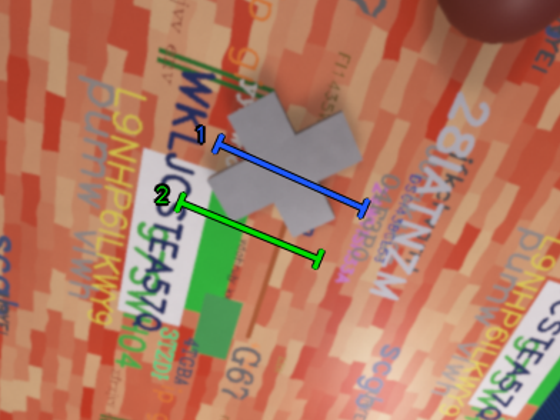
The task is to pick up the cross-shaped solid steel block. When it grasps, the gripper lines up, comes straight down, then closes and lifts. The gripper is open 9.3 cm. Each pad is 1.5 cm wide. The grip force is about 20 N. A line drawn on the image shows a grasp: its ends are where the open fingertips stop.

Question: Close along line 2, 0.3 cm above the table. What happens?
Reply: A finger catches its edge, and pushes it aside.
